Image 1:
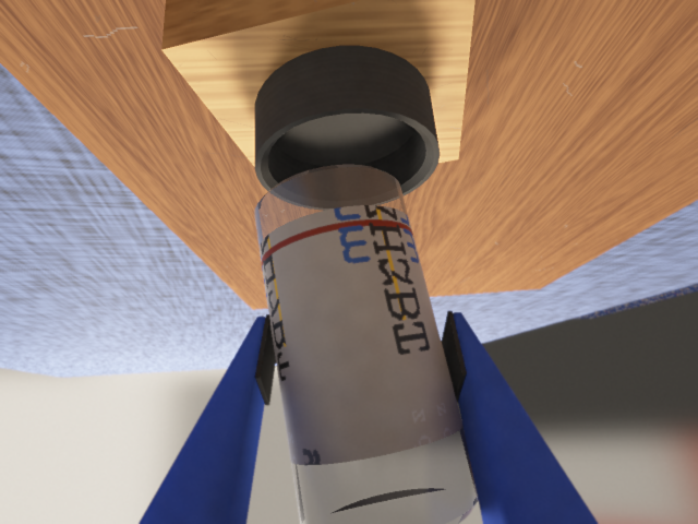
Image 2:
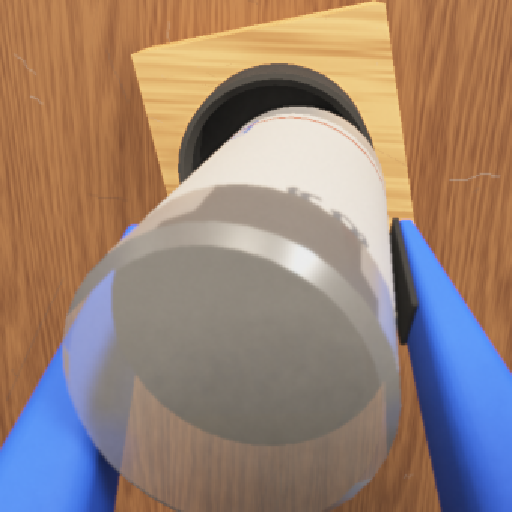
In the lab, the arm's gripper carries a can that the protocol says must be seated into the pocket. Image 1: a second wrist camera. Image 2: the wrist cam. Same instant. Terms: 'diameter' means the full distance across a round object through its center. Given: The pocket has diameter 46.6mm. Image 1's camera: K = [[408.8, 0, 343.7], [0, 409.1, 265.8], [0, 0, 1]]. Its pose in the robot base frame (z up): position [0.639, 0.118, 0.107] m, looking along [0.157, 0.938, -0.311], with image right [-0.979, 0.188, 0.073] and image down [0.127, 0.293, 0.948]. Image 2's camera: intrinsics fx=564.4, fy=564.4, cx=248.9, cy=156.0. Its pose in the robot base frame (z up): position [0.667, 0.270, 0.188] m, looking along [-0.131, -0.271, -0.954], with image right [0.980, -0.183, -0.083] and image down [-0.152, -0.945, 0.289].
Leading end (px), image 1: [327, 200]
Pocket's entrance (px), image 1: [347, 170]
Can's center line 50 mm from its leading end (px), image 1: [363, 377]
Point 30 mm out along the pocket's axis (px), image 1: [355, 266]
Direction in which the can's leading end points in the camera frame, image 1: [-0.19, -0.94, 0.27]
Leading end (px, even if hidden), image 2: [300, 187]
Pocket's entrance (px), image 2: [275, 172]
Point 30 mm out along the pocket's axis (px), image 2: [270, 215]
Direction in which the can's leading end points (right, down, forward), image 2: [0.20, -0.25, 0.95]
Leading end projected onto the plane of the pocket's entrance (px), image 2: [299, 174]
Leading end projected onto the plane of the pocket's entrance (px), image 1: [325, 170]

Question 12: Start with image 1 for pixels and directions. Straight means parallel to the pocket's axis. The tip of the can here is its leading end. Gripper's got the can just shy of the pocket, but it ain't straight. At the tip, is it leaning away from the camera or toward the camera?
Toward

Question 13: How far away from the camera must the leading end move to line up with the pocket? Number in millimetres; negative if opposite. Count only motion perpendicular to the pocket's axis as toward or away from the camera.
1

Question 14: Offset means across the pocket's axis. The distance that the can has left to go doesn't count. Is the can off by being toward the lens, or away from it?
Toward the lens, 1 mm.

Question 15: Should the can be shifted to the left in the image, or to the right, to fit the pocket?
It should be shifted to the right.

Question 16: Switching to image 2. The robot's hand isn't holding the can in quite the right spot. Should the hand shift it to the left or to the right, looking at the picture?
It should shift it to the left.
